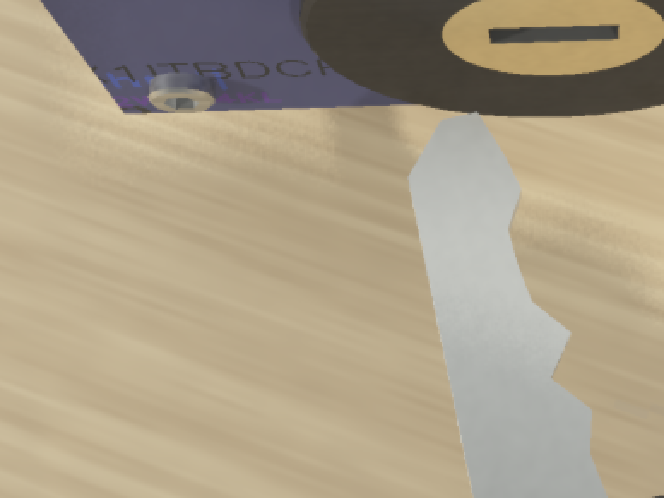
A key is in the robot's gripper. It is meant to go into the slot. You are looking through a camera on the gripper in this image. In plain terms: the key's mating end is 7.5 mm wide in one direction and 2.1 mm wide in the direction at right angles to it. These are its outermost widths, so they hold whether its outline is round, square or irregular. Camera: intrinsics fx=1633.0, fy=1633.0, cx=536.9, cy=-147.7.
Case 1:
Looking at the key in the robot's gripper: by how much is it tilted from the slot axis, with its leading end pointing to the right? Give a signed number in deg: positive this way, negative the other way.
-12
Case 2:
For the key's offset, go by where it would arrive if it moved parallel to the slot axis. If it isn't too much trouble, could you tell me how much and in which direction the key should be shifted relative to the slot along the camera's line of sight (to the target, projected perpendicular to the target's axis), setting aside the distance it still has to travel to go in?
3 mm toward the camera
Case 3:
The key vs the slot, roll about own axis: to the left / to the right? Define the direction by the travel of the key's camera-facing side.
right
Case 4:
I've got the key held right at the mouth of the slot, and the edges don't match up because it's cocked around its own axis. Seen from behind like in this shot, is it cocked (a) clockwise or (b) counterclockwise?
a
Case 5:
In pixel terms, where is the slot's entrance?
(554, 33)
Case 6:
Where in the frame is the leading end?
(459, 121)
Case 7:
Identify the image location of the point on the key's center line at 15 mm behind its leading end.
(514, 370)
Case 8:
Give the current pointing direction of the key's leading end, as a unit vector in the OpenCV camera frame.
[-0.23, -0.86, 0.45]
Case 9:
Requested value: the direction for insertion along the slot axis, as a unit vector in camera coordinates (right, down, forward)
[-0.02, -0.88, 0.48]
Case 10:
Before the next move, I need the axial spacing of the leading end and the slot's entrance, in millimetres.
4 mm
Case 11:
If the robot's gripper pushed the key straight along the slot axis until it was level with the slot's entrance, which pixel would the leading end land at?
(459, 56)
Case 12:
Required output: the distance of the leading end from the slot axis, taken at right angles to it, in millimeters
7 mm
